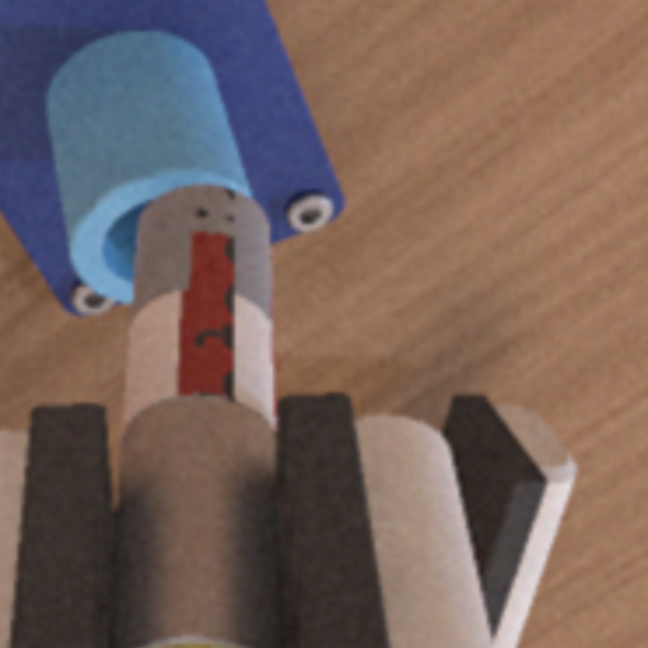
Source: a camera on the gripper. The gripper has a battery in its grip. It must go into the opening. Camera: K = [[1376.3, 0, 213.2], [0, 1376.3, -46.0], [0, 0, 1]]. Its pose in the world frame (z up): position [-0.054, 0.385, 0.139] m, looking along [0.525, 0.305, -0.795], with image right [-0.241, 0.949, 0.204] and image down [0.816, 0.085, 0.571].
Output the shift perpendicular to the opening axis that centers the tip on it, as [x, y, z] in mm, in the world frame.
[10.2, -0.4, 0.0]

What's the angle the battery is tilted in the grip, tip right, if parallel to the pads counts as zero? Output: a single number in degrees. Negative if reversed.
+3

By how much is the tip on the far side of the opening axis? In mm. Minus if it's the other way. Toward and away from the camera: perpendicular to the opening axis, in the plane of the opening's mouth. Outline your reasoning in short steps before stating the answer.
Tip at (203, 230), opening at (166, 241)
Gap along the axis ≈ 8.1 mm
Pushed straight in, it lands at (189, 177)
Its miss has a component of 55.8 px toward the camera
Scale that way ≈ 6.03 px/mm
Offset = 55.8 / 6.03 = 9.3 mm
Answer: -9.3

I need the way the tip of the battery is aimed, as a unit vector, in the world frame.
[-0.02, 0.21, -0.98]

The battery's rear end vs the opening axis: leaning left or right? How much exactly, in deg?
Left, 12°

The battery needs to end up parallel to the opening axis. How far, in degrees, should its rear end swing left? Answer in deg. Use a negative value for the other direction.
-12

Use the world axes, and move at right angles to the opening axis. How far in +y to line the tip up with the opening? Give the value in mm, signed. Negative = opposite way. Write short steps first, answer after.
Move right ≈ -4.4 mm, along [-0.40, 0.92, 0.00]
Move away from the camera ≈ 9.3 mm, along [0.92, 0.40, 0.00]
y: -4.4 × 0.92 + 9.3 × 0.4 = -0.3 mm
Answer: -0.3

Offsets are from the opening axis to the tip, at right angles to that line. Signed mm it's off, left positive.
-4.4 mm

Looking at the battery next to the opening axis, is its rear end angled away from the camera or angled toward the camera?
Toward

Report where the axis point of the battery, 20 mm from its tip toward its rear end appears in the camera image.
(200, 380)

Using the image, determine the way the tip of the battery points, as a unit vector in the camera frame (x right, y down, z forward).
[0.01, -0.55, 0.83]

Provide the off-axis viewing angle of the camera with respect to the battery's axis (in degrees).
45°

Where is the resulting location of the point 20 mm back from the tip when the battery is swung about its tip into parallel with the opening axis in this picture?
(244, 381)
